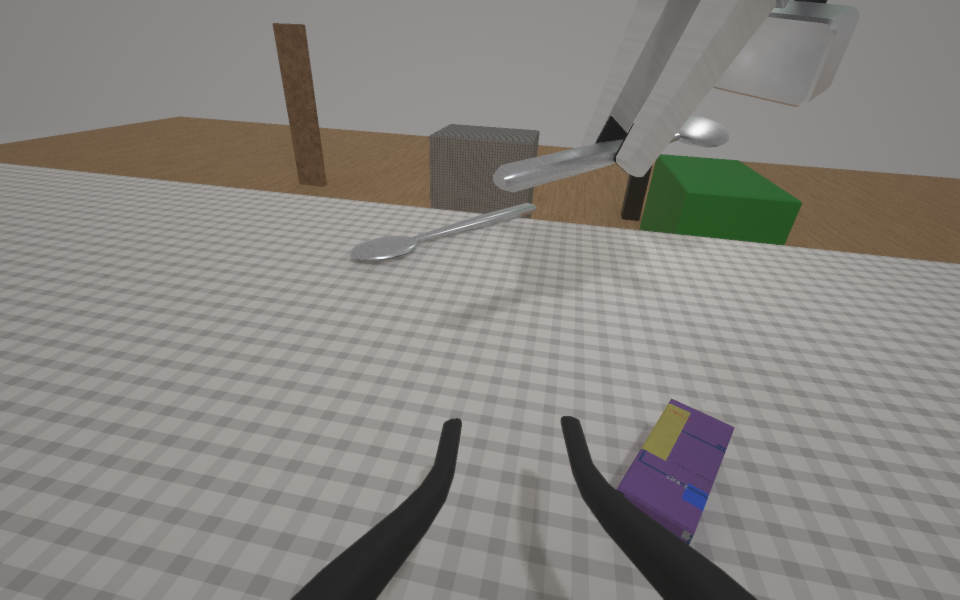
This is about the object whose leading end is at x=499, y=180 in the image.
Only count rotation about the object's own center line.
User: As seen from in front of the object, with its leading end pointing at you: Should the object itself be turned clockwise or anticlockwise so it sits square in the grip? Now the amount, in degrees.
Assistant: 12.6° anticlockwise

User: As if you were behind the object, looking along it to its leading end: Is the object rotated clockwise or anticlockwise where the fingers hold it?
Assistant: anticlockwise

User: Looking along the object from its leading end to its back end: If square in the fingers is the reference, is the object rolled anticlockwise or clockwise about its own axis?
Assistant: clockwise

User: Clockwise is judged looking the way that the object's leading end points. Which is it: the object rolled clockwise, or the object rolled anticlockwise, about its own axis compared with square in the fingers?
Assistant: anticlockwise
